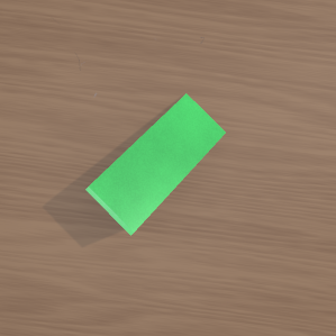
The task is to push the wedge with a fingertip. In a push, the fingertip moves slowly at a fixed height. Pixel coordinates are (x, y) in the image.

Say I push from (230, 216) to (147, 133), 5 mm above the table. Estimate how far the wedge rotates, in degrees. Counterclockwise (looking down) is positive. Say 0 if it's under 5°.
51
